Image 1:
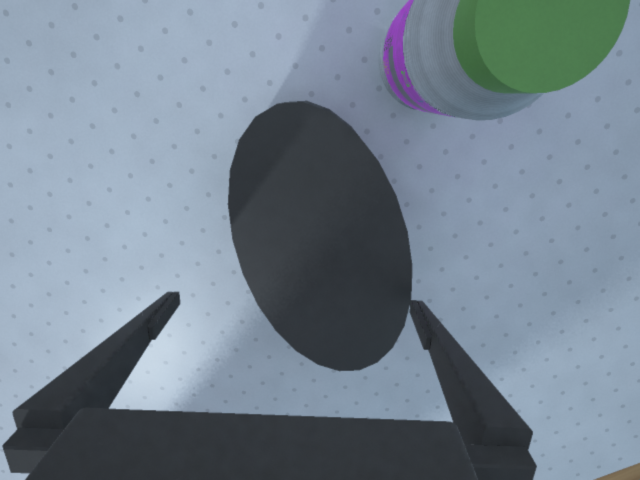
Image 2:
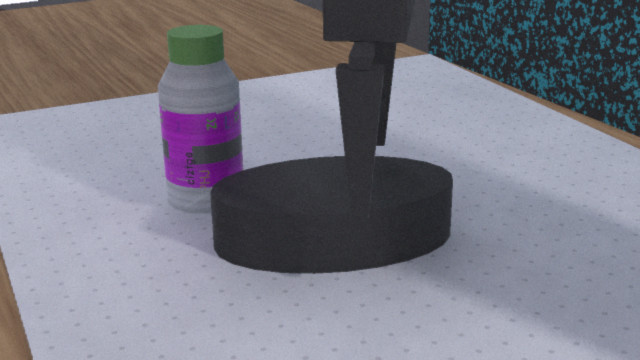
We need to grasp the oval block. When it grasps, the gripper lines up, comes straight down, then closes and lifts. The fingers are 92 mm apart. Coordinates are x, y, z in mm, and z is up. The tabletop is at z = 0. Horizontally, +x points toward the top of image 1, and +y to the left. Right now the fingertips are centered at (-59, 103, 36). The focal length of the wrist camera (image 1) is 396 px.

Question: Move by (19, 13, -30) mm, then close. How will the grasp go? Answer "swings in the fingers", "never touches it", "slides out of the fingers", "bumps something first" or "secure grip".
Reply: bumps something first

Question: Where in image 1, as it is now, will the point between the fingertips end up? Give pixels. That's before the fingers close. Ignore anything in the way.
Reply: (270, 231)

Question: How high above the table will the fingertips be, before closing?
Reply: 6 mm

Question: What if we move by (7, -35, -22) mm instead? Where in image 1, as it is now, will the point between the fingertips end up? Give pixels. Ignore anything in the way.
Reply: (376, 264)

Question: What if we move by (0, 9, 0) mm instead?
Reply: (272, 301)

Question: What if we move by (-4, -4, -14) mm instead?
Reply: (307, 294)

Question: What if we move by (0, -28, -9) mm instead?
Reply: (362, 290)

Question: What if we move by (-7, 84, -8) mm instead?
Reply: (102, 304)
